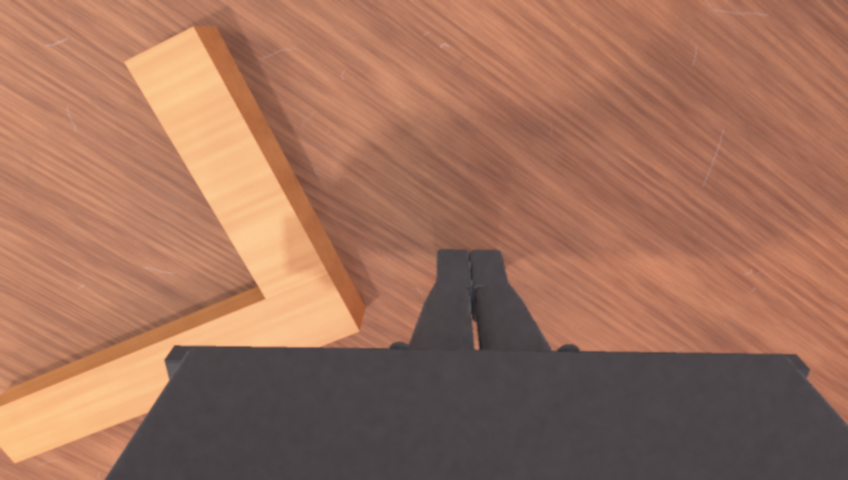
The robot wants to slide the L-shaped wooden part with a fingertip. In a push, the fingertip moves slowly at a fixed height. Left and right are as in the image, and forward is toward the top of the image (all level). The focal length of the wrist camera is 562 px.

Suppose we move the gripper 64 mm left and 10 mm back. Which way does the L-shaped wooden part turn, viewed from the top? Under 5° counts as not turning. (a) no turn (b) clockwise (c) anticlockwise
a

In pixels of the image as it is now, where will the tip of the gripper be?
(259, 294)

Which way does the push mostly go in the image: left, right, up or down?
left
